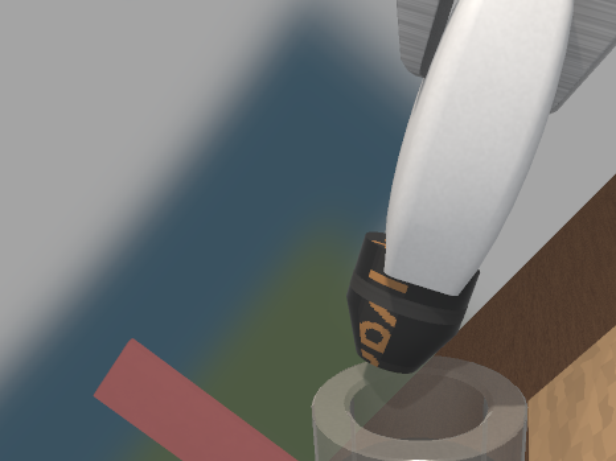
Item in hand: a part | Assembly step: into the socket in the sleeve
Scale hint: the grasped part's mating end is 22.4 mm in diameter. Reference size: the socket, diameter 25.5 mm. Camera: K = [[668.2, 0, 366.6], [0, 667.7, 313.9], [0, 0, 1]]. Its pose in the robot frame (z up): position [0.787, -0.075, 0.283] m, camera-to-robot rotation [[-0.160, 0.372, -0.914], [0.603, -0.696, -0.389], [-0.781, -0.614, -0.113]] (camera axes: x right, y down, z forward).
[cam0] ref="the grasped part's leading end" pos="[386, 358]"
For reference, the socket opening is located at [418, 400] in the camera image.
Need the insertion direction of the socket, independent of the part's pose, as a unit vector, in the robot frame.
[0.00, -0.77, -0.64]
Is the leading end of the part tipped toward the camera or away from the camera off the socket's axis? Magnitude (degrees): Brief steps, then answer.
If it were straight, the part would be seen about 64° from end-on
It's seen about 71° from end-on
Its back end leans 71 - 64 = 7° away from the camera, so its leading end points toward the camera
=> toward, 7°
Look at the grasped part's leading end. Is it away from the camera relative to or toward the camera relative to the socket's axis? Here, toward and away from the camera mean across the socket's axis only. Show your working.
Leading end at [386, 358], socket at [418, 400]
Gap along the axis ≈ 4.4 mm
Pushed straight in, it lands at [386, 379]
Its miss has a component of 21.2 px away from the camera
Scale that way ≈ 2.5 px/mm
Offset = 21.2 / 2.5 = 8.5 mm
=> away
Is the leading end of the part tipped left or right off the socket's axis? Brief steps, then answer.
Leading end at [386, 358]
50 mm back along its center line: [474, 101]
If it were straight, that would be at [379, 88]
The difference has a component of 96.1 px right
At about 5.89 px/mm, that's 96.1 / 5.89 = 16.3 mm
Its back end leans asin(16.3 / 50) = 19° that way, so its leading end points left
=> left
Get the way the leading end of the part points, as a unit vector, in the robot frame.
[0.14, -0.92, -0.36]
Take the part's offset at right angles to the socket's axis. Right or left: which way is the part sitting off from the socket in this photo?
left
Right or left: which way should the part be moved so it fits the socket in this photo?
right
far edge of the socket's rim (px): [416, 369]
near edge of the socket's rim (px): [420, 437]
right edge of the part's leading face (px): [416, 368]
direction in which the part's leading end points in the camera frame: [-0.30, 0.91, 0.28]
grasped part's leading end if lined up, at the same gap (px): [418, 378]
